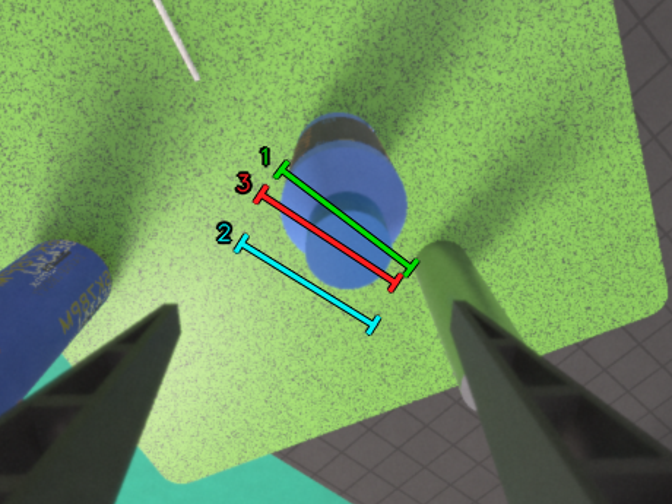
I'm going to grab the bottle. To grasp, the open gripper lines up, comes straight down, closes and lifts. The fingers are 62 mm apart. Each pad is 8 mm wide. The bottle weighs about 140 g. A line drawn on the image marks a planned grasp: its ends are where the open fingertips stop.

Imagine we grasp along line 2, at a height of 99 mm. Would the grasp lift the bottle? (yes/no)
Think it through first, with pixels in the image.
Open fingertips: [241, 243] and [373, 325]
Way in: clear.
Between the pads: nothing. They close 10 mm to the side of it.
Answer: no
